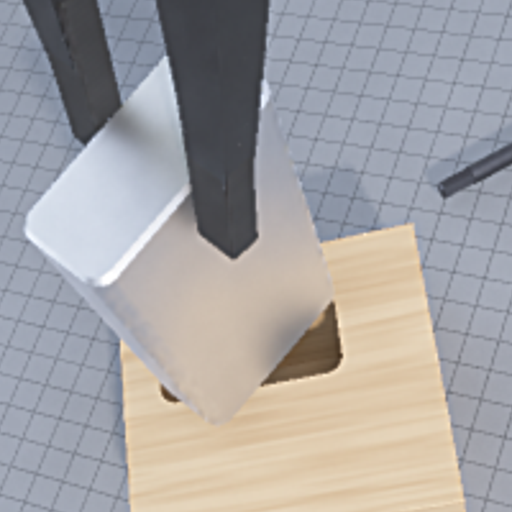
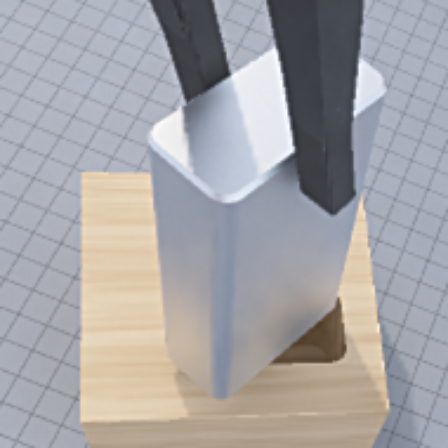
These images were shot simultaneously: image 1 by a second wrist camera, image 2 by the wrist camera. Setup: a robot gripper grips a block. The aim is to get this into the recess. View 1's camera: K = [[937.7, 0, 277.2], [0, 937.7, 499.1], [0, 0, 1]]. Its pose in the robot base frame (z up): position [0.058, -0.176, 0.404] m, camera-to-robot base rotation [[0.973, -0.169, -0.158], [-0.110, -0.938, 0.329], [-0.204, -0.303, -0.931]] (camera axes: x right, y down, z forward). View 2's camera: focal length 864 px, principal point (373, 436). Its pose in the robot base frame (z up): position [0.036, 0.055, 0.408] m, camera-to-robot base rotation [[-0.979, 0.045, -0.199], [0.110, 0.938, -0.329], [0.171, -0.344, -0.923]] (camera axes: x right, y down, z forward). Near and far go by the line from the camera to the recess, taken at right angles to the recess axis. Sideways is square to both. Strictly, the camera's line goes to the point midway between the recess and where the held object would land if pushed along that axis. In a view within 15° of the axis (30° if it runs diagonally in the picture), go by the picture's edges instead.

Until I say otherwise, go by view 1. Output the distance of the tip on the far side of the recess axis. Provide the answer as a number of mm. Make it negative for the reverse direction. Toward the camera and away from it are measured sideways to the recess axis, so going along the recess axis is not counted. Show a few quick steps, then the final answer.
View 1: tip at (249, 337), recess at (247, 348)
View 2: tip at (253, 326), recess at (258, 326)
Let g be the gap along the axis, d the offset away from view 1's camera, and s the offset to the right in view 1
s ≈ 1.8 mm
In view 1 it looks 2.1 mm out along the axis: 0.5 g + 0.86 d - 0.01 s = 2.1
In view 2 it looks -0.1 mm out along the axis: 0.46 g - 0.79 d - 0.4 s = -0.1
Solving: g = 2.8 mm, d = 0.8 mm
Answer: 0.8
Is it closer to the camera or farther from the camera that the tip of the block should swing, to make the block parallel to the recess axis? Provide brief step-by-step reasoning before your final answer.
Tip at (249, 337)
50 mm back along its center line: (193, 242)
If it were straight, that would be at (193, 226)
The difference has a component of 13.5 px closer to the camera
At about 3.97 px/mm, that's 13.5 / 3.97 = 3.4 mm
Its tail end leans asin(3.4 / 50) = 4° that way, so its tip points farther from the camera
Answer: Closer
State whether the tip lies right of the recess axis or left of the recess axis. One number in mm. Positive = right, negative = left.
1.8
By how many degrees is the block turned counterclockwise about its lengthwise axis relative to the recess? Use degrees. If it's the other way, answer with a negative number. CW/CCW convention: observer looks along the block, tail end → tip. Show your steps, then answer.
Across its tip, its midline runs from (191, 405) to (306, 270)
Matched to the recess, that would run from (164, 354) to (337, 319)
So it's rolled about 42° counterclockwise
Answer: 42
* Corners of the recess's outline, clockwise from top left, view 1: (155, 327), (332, 290), (344, 370), (161, 405)
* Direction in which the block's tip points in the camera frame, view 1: [0.20, 0.23, 0.95]
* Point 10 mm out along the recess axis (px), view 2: (260, 309)
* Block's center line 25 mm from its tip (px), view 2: (258, 274)
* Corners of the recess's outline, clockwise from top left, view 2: (167, 290), (339, 289), (347, 362), (170, 367)
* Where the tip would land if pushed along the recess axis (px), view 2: (253, 331)
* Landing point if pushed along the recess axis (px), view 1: (251, 342)
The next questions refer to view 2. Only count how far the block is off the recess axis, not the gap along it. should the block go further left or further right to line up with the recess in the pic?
further right
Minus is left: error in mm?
-1.2 mm
